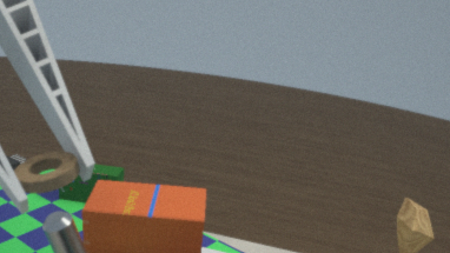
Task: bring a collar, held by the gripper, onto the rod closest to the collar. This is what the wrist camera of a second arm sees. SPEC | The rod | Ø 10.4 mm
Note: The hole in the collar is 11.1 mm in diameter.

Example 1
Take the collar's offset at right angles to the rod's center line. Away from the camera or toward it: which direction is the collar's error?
Away from the camera.
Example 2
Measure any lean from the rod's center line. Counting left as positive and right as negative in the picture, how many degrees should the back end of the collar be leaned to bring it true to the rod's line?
6°
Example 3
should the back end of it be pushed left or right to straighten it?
left
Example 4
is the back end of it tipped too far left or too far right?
right
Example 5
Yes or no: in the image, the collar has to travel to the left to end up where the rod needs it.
Yes
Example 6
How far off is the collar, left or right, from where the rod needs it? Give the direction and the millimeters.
3 mm right
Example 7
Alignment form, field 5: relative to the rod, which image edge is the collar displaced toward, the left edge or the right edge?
Right edge
